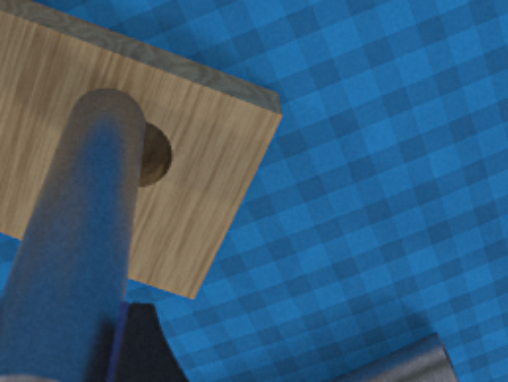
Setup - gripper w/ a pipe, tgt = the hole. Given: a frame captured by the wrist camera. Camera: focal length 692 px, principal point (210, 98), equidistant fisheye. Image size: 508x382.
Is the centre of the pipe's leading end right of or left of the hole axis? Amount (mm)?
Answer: 10.3 mm left
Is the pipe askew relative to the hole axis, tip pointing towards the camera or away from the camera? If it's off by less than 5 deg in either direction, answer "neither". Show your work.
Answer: If it were straight, the pipe would be seen about 26° from end-on
It's seen about 24° from end-on
Its back end leans 26 - 24 = 2° towards the camera, so its tip points away from the camera
Final answer: neither
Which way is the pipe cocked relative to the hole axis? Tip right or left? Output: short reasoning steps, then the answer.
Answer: Tip at (107, 124)
50 mm back along its center line: (85, 210)
If it were straight, that would be at (74, 212)
The difference has a component of 9.8 px right
At about 4.35 px/mm, that's 9.8 / 4.35 = 2.3 mm
Its back end leans asin(2.3 / 50) = 3° that way, so its tip points left
Final answer: left
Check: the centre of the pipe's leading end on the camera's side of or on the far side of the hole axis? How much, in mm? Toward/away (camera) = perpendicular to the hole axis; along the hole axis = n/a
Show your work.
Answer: Tip at (107, 124), hole at (134, 154)
Gap along the axis ≈ 0.7 mm
Pushed straight in, it lands at (107, 123)
Its miss has a component of 21.3 px towards the camera
Scale that way ≈ 3.01 px/mm
Offset = 21.3 / 3.01 = 7.1 mm
Final answer: 7.1 mm to the camera's side
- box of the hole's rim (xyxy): [96, 119, 172, 187]
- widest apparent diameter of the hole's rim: 76 px
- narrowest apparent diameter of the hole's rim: 68 px
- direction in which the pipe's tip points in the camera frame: [-0.04, -0.36, 0.93]
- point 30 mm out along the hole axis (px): (121, 204)
